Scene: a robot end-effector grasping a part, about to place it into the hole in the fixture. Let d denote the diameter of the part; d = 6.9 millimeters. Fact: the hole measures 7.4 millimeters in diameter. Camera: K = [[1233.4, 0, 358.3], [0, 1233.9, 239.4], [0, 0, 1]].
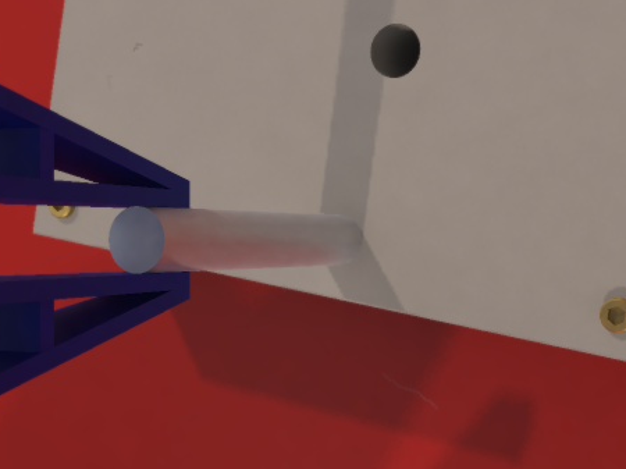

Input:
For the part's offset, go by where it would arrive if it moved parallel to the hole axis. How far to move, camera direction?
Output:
4 mm toward the camera.

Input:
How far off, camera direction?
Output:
4 mm too far from the camera.

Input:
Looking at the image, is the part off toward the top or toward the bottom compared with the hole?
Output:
It's off toward the bottom of the image.

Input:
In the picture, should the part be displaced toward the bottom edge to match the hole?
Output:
No

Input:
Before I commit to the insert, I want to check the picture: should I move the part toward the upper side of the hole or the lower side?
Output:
Move it toward the upper side in the picture.
